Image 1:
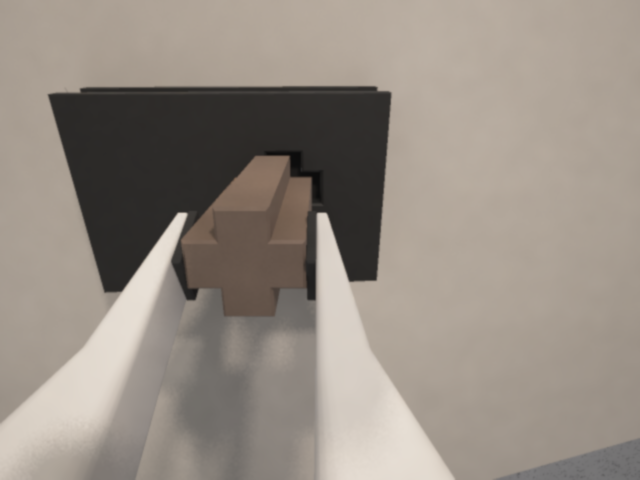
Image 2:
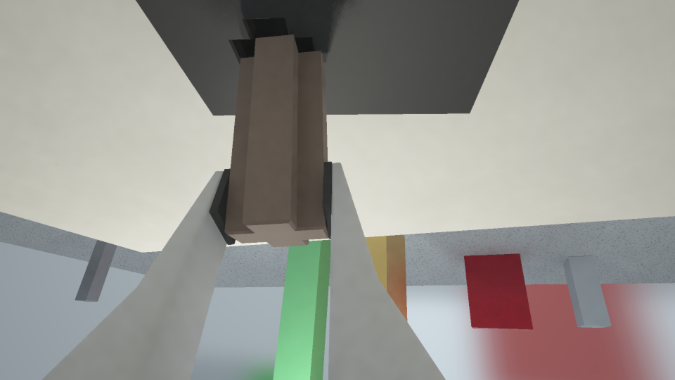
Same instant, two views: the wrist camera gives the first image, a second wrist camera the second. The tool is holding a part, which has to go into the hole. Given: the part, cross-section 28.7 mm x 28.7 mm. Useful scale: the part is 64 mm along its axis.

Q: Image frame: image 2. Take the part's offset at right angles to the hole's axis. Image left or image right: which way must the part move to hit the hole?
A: Image left
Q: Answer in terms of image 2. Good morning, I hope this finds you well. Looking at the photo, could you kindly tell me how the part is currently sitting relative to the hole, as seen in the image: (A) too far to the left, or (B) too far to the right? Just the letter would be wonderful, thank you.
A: B
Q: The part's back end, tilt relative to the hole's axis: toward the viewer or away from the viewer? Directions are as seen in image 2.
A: Away
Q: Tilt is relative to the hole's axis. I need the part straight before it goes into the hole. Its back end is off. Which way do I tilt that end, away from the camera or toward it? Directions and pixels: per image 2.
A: Toward the camera.
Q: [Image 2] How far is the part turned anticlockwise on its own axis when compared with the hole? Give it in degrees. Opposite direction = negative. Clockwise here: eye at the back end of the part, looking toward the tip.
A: 0
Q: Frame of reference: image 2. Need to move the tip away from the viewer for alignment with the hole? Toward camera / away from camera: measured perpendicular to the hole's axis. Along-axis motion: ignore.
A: Yes
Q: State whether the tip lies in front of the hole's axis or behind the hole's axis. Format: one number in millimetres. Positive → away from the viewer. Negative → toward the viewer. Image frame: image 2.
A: -1
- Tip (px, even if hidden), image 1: (274, 193)
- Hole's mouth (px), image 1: (285, 189)
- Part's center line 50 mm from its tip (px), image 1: (254, 242)
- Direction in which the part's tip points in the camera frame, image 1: [0.00, -0.38, 0.93]
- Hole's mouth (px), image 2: (275, 55)
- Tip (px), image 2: (284, 65)
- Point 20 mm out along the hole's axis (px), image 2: (267, 96)
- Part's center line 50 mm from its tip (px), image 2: (281, 191)
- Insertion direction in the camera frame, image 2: [0.06, -0.91, 0.42]
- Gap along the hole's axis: 5 mm
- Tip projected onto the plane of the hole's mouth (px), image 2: (286, 55)
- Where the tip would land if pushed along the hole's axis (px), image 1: (274, 188)
